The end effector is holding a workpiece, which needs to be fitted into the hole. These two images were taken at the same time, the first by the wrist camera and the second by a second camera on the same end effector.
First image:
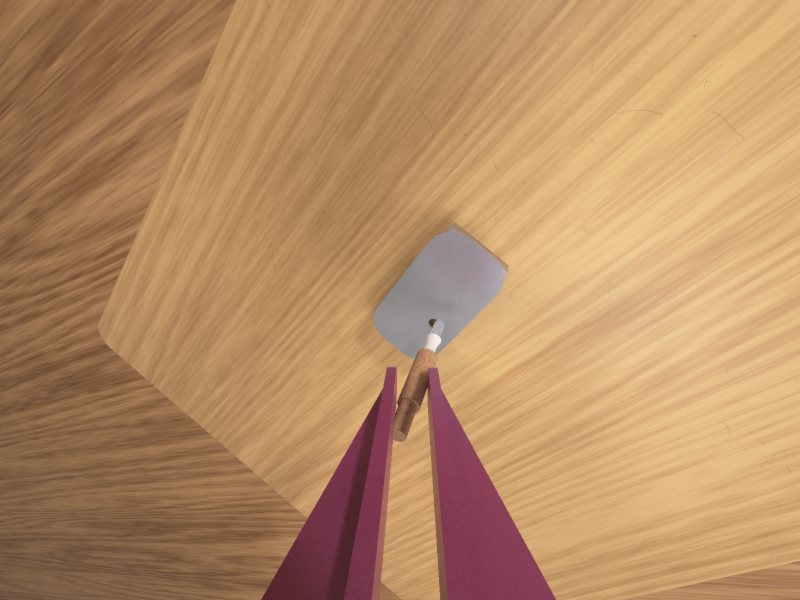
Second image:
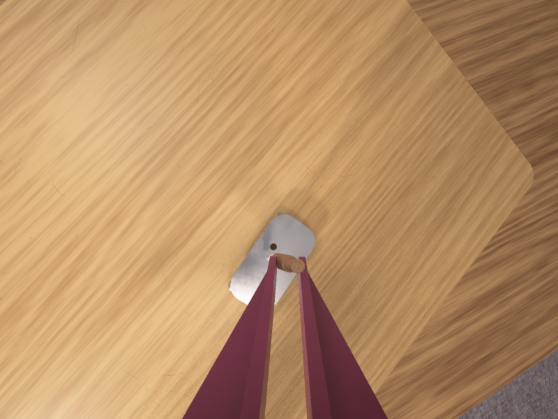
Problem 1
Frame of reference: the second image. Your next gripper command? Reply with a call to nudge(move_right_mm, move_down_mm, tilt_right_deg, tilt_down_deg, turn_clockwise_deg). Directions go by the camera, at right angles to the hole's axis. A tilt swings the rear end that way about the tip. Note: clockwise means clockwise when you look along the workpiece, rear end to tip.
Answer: nudge(5.1, -6.0, -2, 10, 0)
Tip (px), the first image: (439, 324)
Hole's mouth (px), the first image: (433, 323)
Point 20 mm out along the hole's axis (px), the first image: (424, 343)
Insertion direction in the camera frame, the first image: [0.29, -0.42, 0.86]
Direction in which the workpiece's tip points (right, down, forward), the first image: [0.31, -0.57, 0.76]
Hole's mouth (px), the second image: (273, 246)
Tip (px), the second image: (269, 258)
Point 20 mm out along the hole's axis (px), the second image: (279, 252)
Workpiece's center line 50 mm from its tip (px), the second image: (289, 263)
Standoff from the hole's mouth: 10.4 mm
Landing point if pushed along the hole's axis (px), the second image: (266, 254)
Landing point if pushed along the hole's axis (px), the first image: (443, 314)
